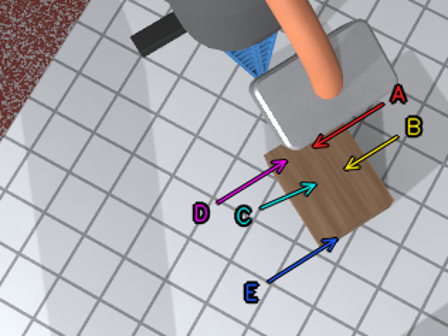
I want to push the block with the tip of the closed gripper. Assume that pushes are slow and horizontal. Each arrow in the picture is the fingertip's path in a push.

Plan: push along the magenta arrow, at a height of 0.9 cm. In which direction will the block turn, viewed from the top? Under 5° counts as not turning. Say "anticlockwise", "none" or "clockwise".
clockwise
